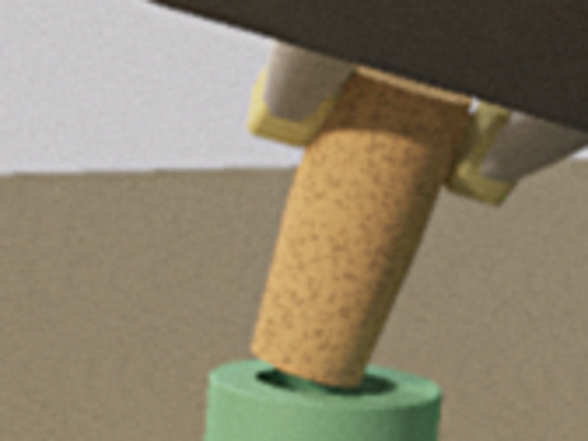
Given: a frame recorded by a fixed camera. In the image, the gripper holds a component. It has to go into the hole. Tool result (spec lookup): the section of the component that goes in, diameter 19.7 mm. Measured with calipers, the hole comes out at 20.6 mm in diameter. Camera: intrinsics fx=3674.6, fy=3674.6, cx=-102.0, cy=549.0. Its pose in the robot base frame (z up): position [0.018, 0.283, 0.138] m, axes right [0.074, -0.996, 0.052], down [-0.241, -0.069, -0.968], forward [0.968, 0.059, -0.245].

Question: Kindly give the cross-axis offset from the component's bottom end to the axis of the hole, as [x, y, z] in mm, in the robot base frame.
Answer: [0.1, -3.1, 0.0]
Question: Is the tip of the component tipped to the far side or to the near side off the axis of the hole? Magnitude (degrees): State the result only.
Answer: far side, 0.2 deg
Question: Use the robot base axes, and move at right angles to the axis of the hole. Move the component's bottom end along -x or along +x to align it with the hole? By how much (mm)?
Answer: Unclear from this view: somewhere between 8.0 mm -x and 3.0 mm +x. A closer look or another angle would help.
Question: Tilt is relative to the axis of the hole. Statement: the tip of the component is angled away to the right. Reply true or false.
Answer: false
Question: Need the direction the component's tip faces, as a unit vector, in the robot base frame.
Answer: [0.02, 0.24, -0.97]
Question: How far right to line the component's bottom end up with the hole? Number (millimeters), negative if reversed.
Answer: 3.1
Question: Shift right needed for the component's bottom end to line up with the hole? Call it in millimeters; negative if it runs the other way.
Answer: 3.1
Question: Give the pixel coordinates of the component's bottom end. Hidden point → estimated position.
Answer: (305, 366)
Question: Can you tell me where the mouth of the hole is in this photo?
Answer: (326, 381)
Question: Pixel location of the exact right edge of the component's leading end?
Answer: (359, 383)
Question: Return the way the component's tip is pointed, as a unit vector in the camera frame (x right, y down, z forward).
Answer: [-0.29, 0.92, 0.27]
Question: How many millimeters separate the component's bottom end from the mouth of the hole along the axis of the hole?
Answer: 2.0 mm
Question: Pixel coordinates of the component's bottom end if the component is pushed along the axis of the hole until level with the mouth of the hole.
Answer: (304, 380)
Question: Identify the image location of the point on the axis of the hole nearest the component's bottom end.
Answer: (327, 367)
